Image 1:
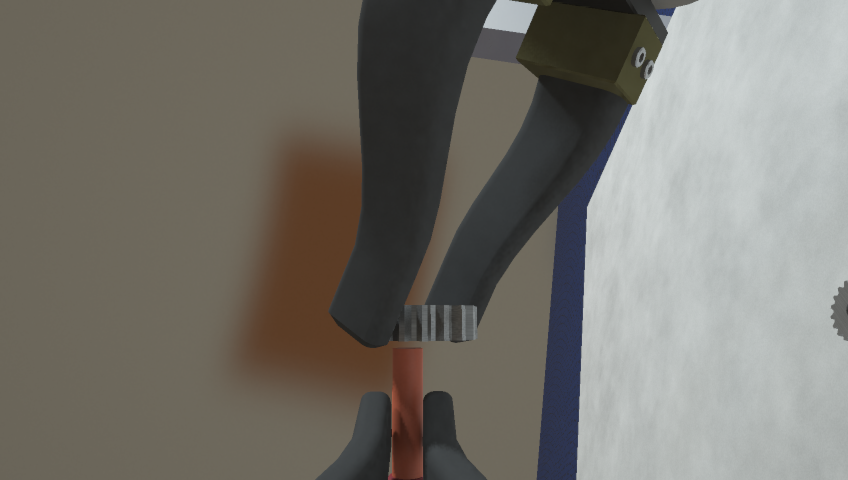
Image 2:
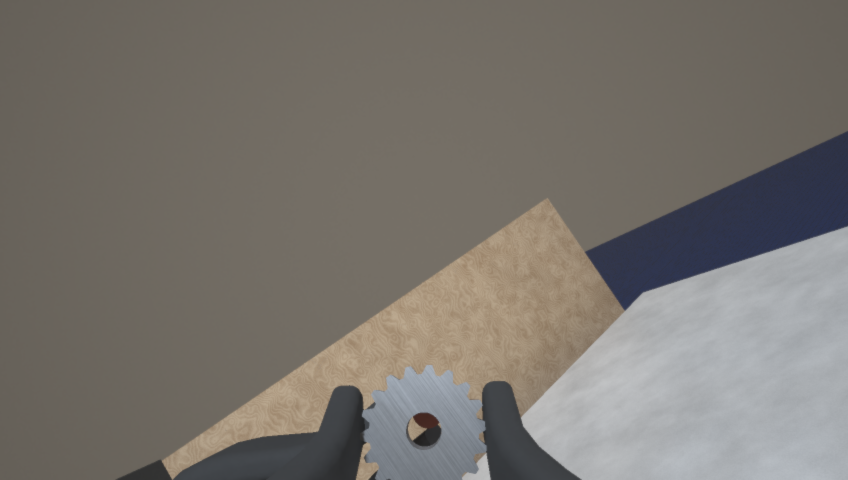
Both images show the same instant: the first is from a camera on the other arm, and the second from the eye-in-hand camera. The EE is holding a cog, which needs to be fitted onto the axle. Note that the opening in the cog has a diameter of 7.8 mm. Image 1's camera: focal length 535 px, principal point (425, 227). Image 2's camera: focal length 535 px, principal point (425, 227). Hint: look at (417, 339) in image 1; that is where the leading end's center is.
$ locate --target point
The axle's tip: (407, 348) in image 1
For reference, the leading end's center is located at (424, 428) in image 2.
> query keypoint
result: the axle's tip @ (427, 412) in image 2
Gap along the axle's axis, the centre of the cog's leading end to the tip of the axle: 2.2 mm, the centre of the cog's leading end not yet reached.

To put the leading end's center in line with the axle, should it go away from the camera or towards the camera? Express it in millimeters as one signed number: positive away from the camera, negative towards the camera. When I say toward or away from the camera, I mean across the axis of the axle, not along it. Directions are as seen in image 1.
+3
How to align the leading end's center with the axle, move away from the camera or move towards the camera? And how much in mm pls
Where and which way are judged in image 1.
Away, 3 mm
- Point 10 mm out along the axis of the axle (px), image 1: (407, 306)
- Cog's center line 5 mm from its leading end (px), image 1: (417, 318)
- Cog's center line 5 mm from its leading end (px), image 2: (424, 430)
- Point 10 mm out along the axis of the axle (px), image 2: (426, 413)
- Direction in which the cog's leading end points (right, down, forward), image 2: [0.03, 0.29, 0.96]
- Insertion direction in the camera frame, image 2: [0.03, 0.29, 0.96]
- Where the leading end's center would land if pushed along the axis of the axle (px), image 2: (425, 428)
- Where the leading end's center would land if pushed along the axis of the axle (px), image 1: (417, 348)
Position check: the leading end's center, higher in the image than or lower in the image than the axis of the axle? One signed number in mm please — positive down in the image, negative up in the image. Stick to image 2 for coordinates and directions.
+4
